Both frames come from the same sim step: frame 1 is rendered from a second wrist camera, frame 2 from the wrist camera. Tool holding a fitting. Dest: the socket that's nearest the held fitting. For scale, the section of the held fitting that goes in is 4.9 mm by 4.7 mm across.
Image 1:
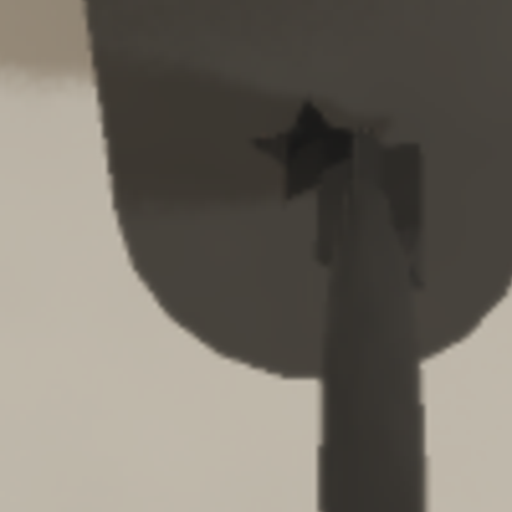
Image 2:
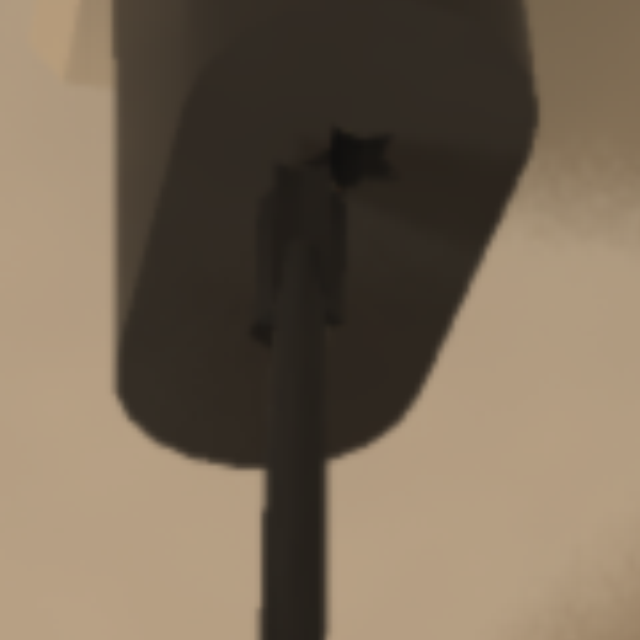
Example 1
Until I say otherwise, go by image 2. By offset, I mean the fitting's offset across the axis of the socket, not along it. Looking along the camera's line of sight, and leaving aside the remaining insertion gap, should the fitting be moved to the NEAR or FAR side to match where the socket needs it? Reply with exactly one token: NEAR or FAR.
FAR
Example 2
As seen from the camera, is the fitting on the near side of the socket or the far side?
near
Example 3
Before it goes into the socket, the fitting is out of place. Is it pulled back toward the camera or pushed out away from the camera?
Pulled back
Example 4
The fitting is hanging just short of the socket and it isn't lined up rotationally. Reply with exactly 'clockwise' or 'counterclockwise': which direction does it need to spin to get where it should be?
clockwise
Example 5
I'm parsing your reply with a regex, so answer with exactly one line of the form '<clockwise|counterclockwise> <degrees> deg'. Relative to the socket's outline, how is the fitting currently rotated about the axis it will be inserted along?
counterclockwise 13 deg
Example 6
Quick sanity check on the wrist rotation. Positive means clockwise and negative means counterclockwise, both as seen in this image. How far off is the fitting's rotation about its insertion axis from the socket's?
-13°
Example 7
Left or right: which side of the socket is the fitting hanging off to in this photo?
left
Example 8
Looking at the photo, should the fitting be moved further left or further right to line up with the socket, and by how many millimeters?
Further right, 3 mm
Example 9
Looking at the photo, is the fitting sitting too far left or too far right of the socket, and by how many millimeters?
Too far left, 3 mm
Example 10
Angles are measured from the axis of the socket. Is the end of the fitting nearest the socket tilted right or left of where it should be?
right
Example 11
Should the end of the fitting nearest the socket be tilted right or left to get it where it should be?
left
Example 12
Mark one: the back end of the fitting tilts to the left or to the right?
left
